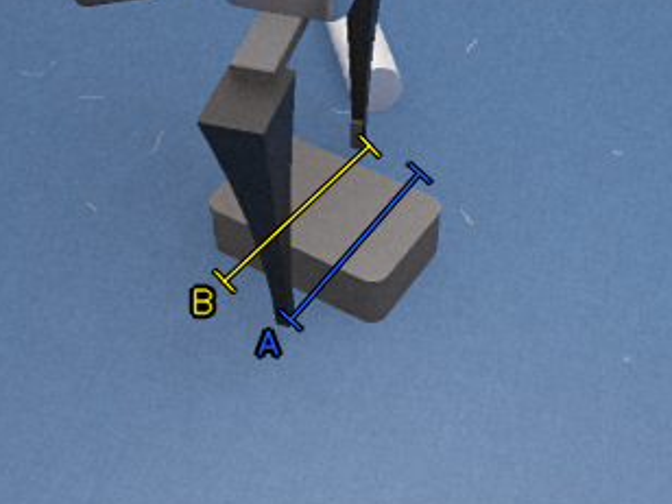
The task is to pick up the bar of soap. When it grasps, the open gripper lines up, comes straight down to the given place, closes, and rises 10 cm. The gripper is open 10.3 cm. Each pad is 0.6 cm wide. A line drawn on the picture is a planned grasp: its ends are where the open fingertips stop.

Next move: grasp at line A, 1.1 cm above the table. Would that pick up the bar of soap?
Yes
